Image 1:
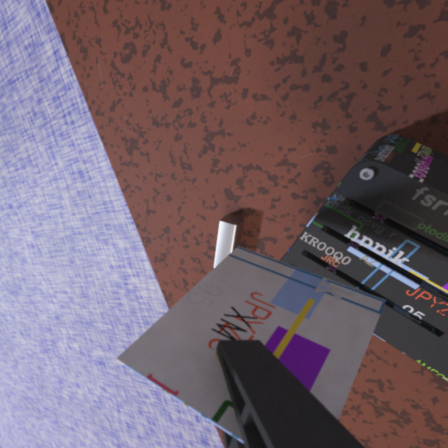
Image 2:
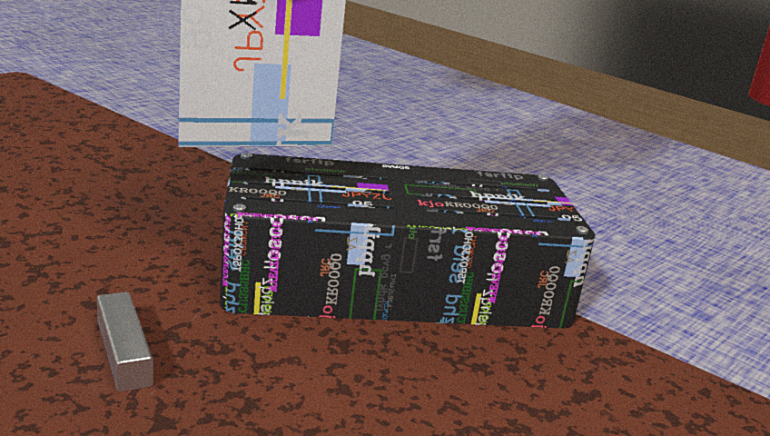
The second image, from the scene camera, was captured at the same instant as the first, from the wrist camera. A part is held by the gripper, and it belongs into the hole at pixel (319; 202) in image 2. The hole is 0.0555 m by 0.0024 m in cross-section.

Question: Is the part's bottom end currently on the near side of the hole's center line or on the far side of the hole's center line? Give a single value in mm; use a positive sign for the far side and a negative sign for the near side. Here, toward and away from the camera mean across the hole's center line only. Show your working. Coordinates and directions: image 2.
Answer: Image 2: tip at (257, 146), hole at (319, 202)
Image 1: tip at (304, 271), hole at (367, 290)
Let g be the gap along the axis, d the offset away from image 2's camera, and s the offset to the right in image 2
s ≈ -23.1 mm
In image 2 it looks 17.4 mm out along the axis: 0.92 g + 0.4 d + 0.02 s = 17.4
In image 1 it looks 0.9 mm out along the axis: 0.52 g - 0.82 d + 0.26 s = 0.9
Solving: g = 18.1 mm, d = 3.0 mm
Answer: 3.0

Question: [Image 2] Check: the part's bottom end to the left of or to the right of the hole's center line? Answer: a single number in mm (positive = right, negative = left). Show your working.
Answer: Tip at (257, 146), hole at (319, 202)
Gap along the axis ≈ 18.1 mm
Pushed straight in, it lands at (254, 194)
Its miss has a component of 64.9 px left
Scale that way ≈ 2.81 px/mm
Offset = 64.9 / 2.81 = 23.1 mm
Answer: -23.1

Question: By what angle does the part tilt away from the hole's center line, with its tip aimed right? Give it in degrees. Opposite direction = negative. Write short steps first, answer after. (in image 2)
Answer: Tip at (257, 146)
30 mm back along its center line: (262, 61)
If it were straight, that would be at (262, 61)
The difference has a component of 0.0 px right
At about 3.03 px/mm, that's 0.0 / 3.03 = 0.0 mm
Its tail end leans asin(0.0 / 30) = 0° that way
Answer: 0

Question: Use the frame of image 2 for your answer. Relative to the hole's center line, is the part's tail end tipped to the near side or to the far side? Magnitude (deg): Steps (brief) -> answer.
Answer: If it were straight, the part would be seen about 70° from end-on
It's seen about 71° from end-on
Its tail end leans 71 - 70 = 1° to the far side, so its tip points to the near side
Answer: 1° to the far side

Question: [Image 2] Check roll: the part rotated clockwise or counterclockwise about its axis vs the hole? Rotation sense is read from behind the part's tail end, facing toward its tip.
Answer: Counterclockwise
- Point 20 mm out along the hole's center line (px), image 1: (355, 315)
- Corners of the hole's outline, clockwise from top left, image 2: (240, 195), (395, 206), (395, 208), (240, 198)
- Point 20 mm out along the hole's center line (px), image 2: (324, 149)
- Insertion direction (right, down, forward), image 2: [-0.12, 0.91, 0.41]
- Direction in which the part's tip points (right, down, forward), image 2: [-0.12, 0.91, 0.39]
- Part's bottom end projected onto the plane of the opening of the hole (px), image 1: (318, 252)

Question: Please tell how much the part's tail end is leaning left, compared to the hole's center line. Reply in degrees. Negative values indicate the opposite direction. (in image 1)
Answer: 0
